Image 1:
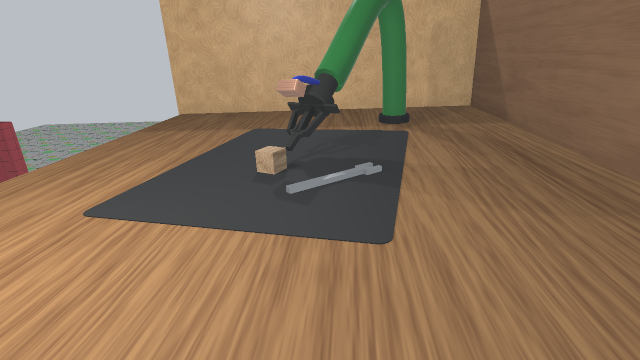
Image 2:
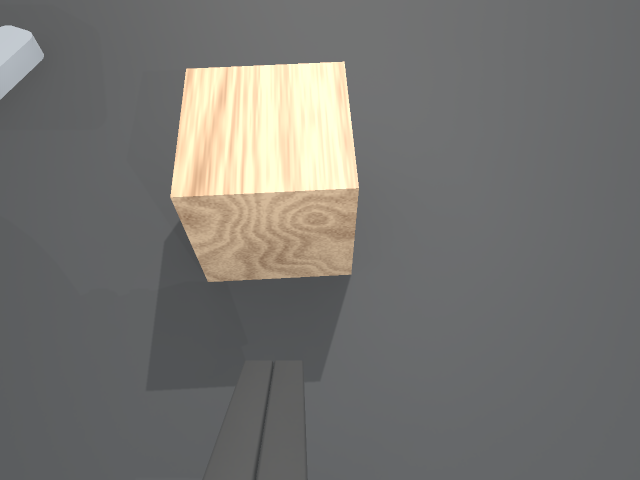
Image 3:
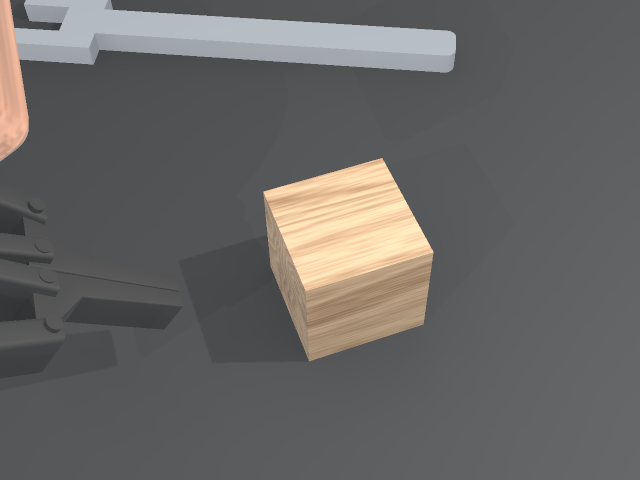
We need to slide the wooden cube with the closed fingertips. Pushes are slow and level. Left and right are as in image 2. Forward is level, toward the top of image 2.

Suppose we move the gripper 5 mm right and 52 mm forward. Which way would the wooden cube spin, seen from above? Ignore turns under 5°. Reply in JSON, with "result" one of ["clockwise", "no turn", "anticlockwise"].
{"result": "anticlockwise"}
